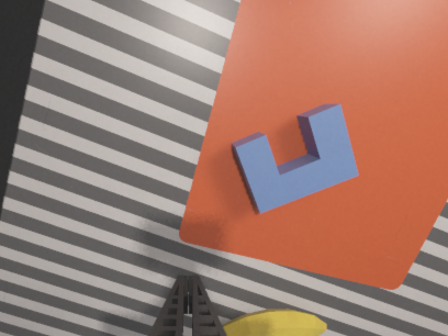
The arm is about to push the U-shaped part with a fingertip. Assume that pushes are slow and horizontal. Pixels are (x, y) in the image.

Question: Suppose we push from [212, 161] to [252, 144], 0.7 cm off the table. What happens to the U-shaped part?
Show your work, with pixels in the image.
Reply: In the image, it goes mostly right.
The center of mass is at [294, 162].
The push's line passes above the center of mass.
Pushing right, above the center of mass, turns it clockwise.
Answer: It slides, and turns clockwise by about 20° (seen from above).
